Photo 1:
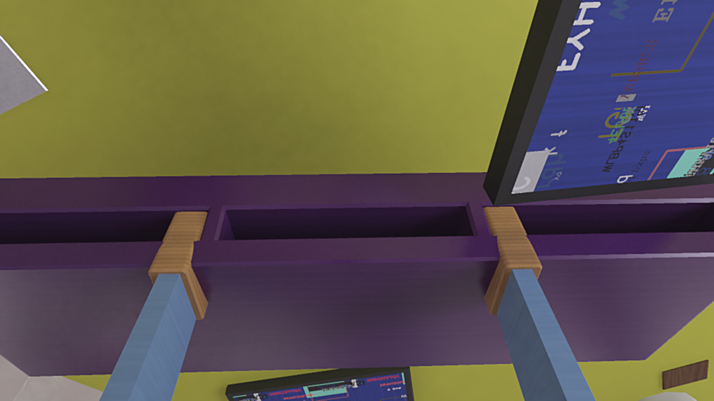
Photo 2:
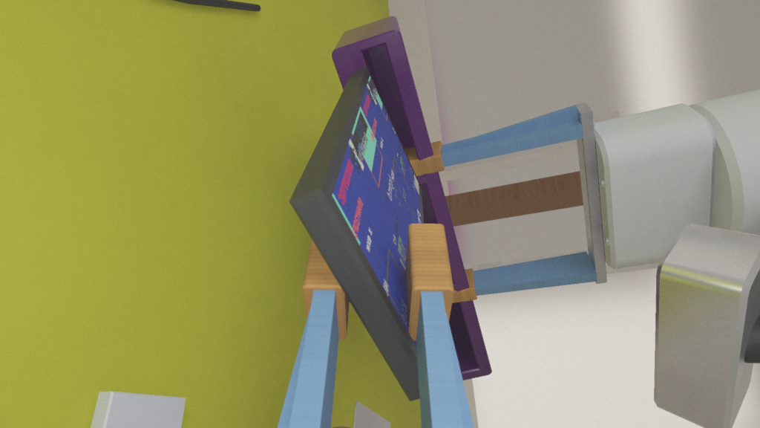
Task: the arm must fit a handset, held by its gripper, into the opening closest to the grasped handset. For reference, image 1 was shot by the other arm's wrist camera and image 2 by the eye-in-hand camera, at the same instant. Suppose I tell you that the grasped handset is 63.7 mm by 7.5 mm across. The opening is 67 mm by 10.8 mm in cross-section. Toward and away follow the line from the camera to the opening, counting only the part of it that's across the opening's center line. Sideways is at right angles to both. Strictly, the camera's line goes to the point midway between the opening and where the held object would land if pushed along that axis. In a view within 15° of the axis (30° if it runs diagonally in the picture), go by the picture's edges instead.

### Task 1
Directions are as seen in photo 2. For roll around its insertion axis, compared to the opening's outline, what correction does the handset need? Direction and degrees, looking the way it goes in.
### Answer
Clockwise 7°
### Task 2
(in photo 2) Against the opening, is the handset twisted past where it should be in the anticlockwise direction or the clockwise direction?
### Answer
anticlockwise
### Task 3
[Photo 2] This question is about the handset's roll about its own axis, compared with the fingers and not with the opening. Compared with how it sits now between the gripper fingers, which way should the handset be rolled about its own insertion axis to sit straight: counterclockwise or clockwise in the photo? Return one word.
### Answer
clockwise
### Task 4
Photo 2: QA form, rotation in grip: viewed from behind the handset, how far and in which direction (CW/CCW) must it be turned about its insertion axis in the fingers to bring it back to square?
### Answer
25° CW
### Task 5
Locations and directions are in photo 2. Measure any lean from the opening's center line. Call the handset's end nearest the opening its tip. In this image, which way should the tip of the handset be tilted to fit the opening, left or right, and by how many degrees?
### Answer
Left, 2 degrees
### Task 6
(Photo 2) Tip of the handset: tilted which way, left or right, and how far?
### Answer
2° to the right
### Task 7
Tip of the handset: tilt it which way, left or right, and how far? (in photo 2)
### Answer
2° to the left
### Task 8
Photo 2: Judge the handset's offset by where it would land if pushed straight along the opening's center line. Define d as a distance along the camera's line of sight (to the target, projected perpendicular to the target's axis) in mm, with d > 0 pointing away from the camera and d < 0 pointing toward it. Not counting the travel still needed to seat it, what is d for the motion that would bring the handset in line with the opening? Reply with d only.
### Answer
-4.6
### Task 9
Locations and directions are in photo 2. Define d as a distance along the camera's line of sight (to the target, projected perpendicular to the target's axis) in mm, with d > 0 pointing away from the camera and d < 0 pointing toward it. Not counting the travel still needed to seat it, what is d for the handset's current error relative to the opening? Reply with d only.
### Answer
4.6
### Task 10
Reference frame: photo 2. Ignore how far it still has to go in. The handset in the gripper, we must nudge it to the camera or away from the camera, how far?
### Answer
To the camera, 4.6 mm.
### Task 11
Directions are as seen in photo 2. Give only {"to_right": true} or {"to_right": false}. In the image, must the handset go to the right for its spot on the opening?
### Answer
{"to_right": true}
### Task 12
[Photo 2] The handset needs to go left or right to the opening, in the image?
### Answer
Right
